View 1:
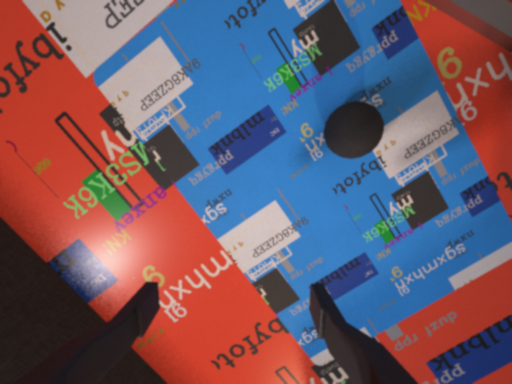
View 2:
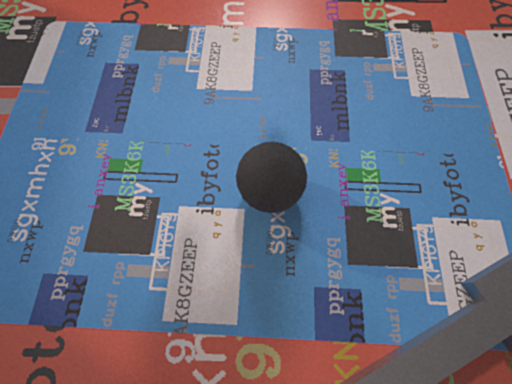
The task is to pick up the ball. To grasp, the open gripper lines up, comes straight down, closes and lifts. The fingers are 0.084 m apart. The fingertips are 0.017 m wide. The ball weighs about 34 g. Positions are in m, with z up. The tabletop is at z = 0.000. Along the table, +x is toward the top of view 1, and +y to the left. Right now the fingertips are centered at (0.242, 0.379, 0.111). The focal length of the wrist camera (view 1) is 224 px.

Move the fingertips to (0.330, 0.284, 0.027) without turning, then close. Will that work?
Yes

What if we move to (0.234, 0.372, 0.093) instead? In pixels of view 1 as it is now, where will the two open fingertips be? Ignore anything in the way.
(182, 289) and (313, 290)

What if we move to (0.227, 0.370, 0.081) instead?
(190, 286) and (310, 287)

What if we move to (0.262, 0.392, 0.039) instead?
(176, 220) and (274, 221)

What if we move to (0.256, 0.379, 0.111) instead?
(157, 272) and (310, 273)
